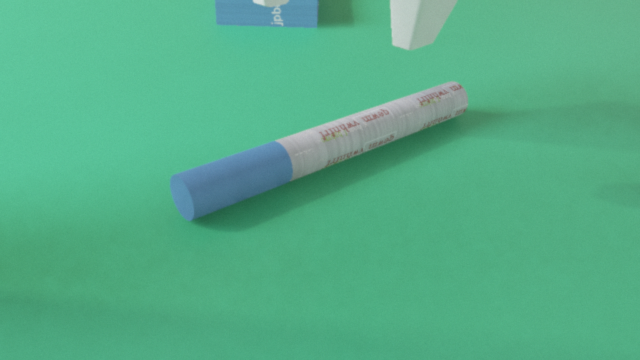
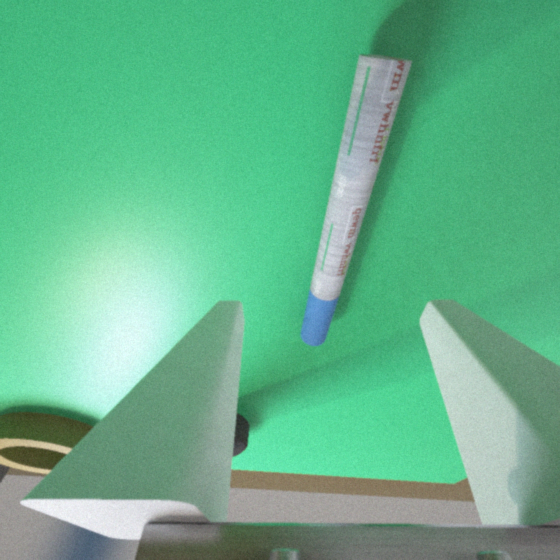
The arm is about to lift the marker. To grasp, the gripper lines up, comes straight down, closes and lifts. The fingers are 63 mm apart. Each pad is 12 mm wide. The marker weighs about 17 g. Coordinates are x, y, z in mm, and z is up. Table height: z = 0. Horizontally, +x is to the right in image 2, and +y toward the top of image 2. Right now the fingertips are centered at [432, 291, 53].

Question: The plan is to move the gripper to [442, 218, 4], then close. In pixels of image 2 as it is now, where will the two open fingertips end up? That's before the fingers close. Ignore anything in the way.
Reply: [275, 331] and [373, 330]

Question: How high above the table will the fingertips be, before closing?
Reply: 4 mm

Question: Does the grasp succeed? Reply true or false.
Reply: true
